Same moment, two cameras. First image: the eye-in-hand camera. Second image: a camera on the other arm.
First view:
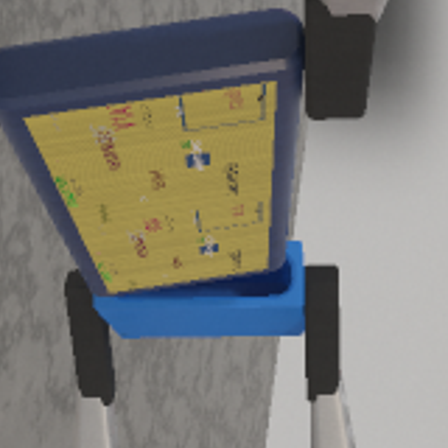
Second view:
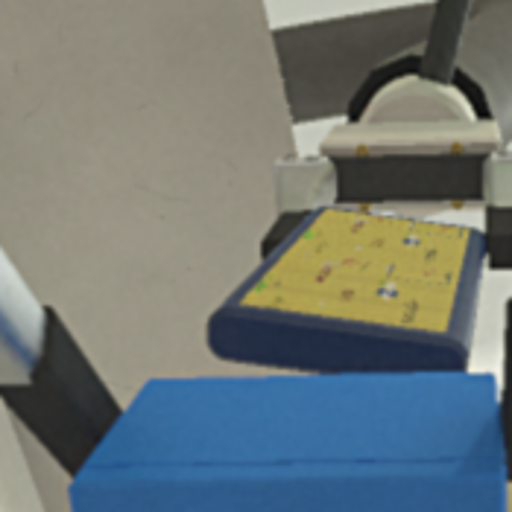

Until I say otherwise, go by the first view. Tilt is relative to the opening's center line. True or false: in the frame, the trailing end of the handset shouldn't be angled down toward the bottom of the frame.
False
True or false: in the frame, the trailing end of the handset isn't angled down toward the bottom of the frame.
True
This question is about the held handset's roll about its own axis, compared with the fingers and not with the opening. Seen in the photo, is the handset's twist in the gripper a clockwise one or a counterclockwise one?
It's a counterclockwise twist.
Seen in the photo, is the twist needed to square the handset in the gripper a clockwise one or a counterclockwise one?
It's a clockwise twist.
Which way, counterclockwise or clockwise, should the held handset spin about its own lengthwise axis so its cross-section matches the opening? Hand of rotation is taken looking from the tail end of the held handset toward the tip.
Clockwise
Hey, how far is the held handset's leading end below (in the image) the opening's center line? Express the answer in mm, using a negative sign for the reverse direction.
4.5
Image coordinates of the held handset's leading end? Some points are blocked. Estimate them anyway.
(186, 265)
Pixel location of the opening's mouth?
(198, 274)
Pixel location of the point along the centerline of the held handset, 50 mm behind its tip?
(174, 204)
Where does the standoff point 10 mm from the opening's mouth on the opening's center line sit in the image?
(195, 266)
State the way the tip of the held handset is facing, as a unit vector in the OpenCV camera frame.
[0.00, 0.32, 0.95]
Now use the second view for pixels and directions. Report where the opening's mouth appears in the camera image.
(324, 427)
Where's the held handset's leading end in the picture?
(336, 351)
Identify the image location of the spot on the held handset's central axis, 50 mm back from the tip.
(367, 293)
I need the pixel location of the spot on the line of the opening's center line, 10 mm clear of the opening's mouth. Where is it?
(329, 407)
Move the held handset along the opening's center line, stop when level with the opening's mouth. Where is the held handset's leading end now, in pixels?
(320, 402)
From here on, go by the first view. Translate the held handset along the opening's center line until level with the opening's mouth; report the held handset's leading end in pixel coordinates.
(197, 290)
